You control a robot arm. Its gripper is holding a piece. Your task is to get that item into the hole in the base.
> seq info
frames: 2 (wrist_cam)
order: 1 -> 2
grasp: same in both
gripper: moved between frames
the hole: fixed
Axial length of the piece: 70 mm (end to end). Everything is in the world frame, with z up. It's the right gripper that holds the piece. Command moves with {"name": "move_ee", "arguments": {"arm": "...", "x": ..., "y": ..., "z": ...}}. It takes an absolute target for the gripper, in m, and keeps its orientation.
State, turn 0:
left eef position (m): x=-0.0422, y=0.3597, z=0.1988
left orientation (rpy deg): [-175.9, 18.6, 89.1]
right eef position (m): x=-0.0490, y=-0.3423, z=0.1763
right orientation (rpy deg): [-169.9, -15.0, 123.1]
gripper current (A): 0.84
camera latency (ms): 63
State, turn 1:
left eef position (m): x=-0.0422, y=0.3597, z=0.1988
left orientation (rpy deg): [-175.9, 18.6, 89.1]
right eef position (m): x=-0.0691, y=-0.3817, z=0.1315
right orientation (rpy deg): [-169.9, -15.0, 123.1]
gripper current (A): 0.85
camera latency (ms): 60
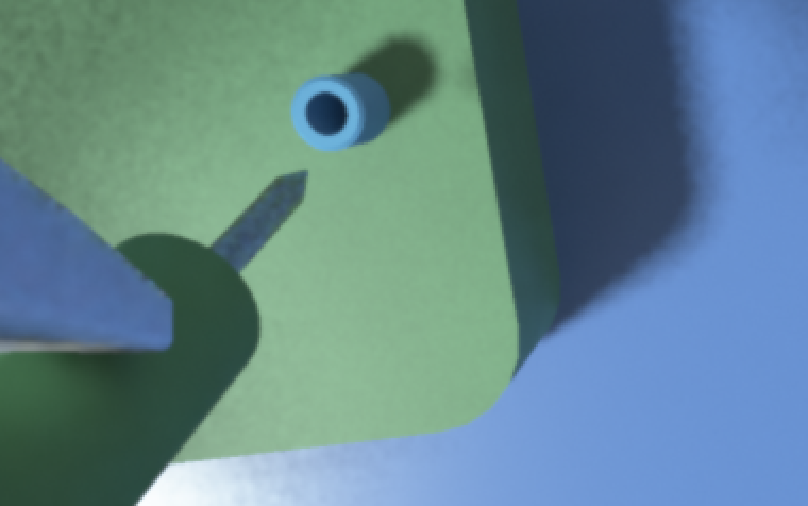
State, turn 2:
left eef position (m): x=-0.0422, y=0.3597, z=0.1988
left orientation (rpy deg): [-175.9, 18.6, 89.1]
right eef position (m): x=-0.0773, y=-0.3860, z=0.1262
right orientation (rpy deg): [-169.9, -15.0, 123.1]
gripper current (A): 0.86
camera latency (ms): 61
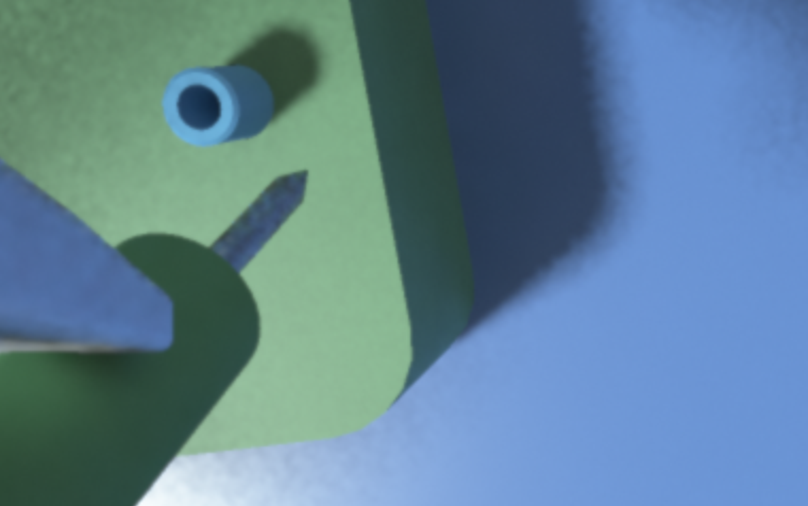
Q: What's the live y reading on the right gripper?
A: -0.3860 m
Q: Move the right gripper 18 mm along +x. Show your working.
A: Now at x=-0.0773, y=-0.3860, z=0.1262
Move by x=0.0180, y=0.0000, z=0.0000
x: -0.0773 + 0.0180 = -0.0593
y: -0.3860 + 0.0000 = -0.3860
z: 0.1262 + 0.0000 = 0.1262
Answer: {"name": "move_ee", "arguments": {"arm": "right", "x": -0.0593, "y": -0.3860, "z": 0.1262}}
